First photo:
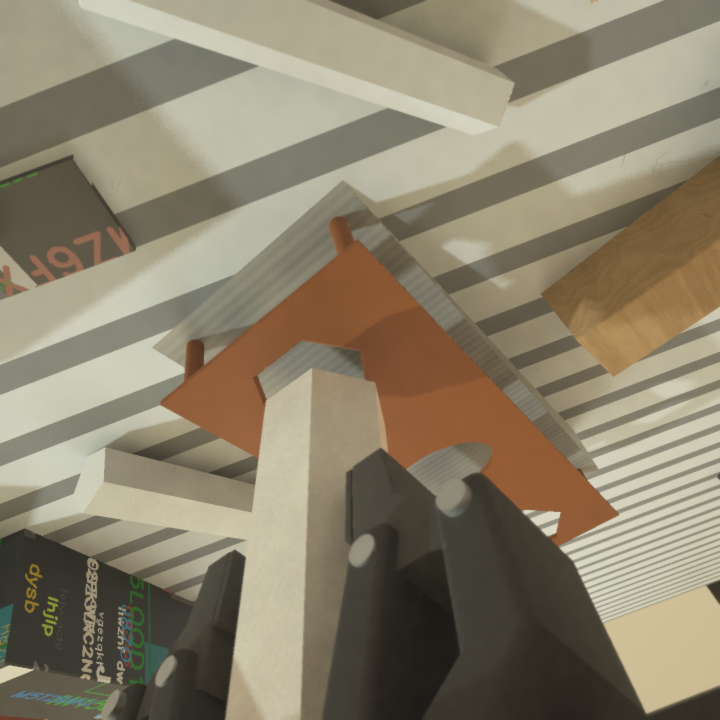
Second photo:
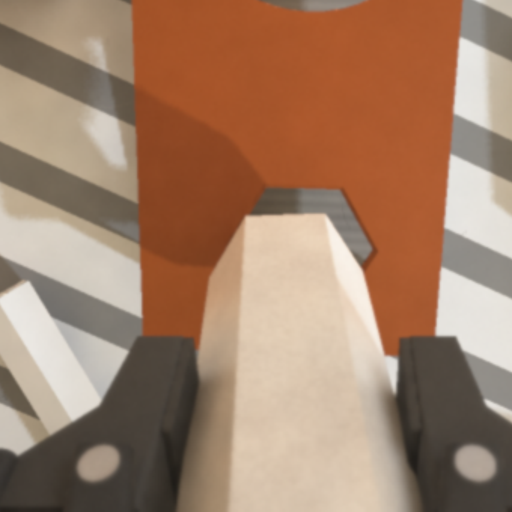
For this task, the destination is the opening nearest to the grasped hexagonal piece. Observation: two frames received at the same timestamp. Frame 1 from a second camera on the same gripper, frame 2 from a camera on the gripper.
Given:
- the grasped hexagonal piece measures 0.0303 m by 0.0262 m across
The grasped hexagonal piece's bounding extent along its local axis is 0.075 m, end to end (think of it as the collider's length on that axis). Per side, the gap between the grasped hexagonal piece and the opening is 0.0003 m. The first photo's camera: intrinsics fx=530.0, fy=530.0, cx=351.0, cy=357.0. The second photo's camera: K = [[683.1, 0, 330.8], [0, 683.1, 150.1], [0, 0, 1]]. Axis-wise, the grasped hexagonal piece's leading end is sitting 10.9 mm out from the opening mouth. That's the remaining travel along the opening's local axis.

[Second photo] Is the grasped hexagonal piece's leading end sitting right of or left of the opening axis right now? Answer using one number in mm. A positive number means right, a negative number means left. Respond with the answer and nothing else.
-2.5
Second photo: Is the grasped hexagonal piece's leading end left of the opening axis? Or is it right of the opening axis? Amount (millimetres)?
Left, 2.5 mm
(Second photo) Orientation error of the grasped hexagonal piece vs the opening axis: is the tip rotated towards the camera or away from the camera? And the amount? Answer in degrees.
Towards, 6.1 degrees
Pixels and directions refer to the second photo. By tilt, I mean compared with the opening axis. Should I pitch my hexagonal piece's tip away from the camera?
Yes.
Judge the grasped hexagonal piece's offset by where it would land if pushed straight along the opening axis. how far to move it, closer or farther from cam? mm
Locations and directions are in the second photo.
closer, 0.7 mm
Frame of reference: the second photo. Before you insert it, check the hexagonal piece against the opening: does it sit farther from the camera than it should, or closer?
Farther
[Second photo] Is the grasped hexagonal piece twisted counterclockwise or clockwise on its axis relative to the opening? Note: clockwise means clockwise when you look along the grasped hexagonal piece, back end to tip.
Counterclockwise
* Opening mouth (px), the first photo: (314, 386)
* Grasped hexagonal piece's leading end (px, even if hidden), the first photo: (327, 410)
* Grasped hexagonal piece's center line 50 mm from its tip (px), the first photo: (326, 618)
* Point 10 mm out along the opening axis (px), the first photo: (320, 414)
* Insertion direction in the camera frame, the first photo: [-0.18, -0.65, 0.74]
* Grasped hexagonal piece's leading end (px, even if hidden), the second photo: (286, 271)
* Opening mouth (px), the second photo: (301, 249)
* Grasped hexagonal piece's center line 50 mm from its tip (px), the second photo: (298, 469)
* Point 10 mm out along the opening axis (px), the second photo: (299, 268)
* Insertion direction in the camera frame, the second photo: [0.00, -0.24, 0.97]
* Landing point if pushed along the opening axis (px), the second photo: (289, 250)
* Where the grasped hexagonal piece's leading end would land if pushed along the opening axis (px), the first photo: (320, 380)
